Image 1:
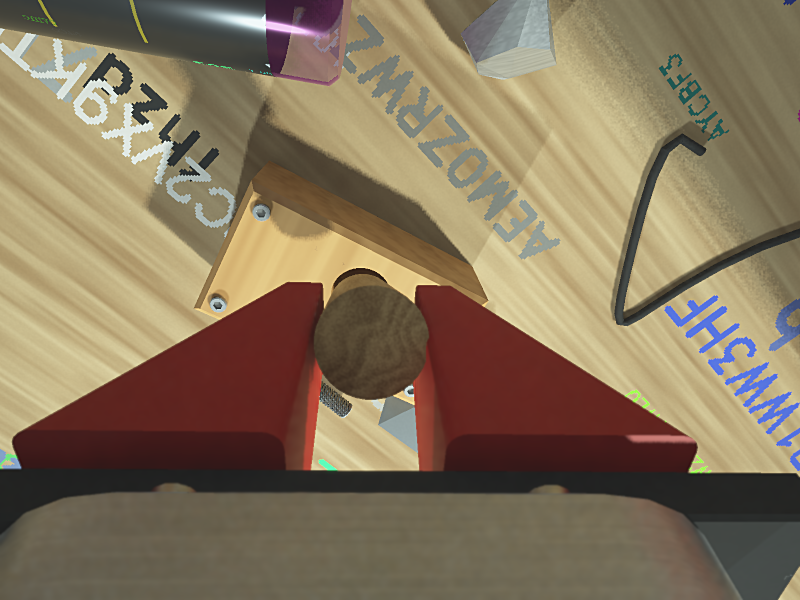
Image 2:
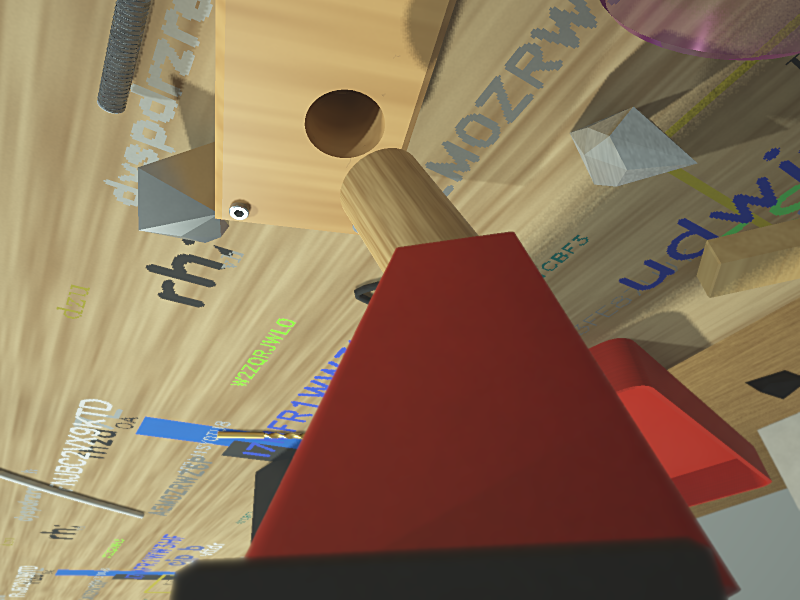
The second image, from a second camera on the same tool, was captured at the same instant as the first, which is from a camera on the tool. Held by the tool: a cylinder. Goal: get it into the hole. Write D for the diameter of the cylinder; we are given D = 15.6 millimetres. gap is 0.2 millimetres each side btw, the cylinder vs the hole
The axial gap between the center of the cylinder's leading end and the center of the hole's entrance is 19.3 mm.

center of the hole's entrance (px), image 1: (360, 295)
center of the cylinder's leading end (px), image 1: (362, 307)
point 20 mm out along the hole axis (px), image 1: (359, 331)
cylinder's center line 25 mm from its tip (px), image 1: (365, 320)
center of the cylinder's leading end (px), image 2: (380, 186)
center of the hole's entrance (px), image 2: (345, 125)
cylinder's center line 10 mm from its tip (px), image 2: (405, 221)
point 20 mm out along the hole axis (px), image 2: (349, 193)
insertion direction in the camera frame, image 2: [-0.09, -0.79, 0.61]
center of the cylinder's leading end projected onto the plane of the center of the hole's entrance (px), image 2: (373, 121)
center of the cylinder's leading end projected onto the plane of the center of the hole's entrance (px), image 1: (363, 276)

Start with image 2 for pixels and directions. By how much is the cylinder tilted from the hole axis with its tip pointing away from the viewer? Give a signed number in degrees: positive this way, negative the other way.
+2

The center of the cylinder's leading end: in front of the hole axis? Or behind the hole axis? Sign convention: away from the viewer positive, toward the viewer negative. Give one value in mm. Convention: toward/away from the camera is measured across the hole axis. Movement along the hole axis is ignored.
-0.5

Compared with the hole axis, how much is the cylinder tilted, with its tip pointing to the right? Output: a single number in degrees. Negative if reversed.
-20

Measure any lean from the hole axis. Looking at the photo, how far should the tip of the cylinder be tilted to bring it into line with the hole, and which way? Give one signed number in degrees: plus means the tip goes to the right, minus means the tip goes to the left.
20°
